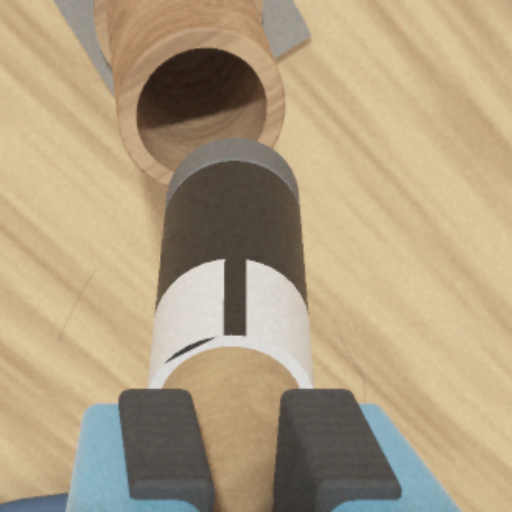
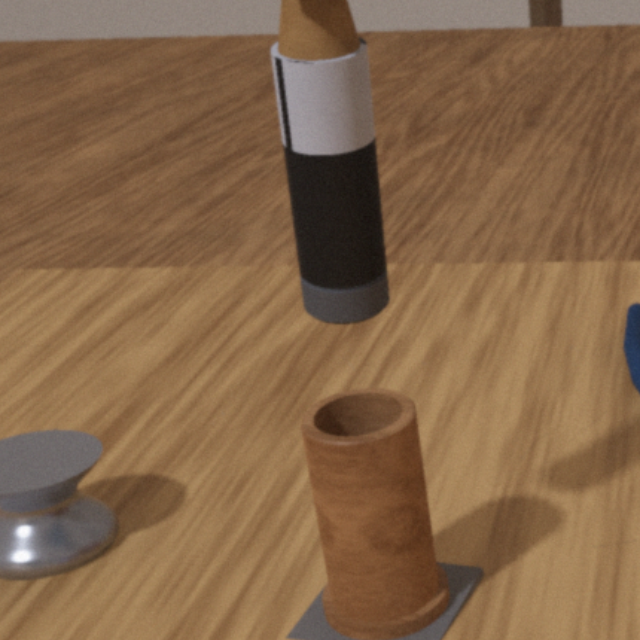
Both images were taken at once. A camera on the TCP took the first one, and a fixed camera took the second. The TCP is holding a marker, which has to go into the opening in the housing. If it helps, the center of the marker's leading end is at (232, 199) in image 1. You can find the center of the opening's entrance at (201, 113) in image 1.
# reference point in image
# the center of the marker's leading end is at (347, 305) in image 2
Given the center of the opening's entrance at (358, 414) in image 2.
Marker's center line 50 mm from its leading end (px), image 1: (230, 397)
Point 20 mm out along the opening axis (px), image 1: (214, 171)
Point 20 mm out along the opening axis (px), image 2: (344, 325)
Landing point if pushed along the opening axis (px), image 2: (362, 406)
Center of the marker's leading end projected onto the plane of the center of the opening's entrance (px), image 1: (215, 131)
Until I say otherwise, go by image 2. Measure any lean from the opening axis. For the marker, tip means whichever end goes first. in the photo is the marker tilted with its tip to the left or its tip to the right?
left
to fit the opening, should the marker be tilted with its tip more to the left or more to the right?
right
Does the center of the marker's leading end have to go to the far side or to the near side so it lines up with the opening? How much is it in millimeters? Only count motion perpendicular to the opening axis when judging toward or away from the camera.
Near side, 3.1 mm
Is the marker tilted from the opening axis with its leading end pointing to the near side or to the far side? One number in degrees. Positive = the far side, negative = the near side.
5.9
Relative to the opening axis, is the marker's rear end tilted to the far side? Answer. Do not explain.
No
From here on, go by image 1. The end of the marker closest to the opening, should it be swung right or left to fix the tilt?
It should be swung left.
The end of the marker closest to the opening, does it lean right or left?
It leans right.
